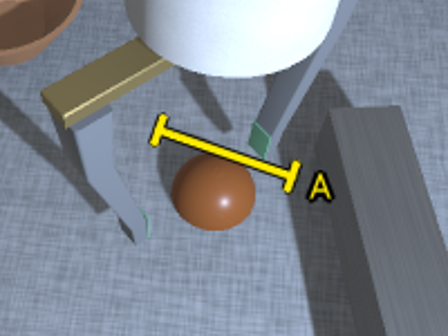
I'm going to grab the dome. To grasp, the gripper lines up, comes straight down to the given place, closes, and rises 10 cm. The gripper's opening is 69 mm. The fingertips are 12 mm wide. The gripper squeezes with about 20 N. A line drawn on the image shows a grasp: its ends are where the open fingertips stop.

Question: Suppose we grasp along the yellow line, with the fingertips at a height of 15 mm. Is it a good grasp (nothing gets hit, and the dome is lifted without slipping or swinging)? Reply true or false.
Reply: false
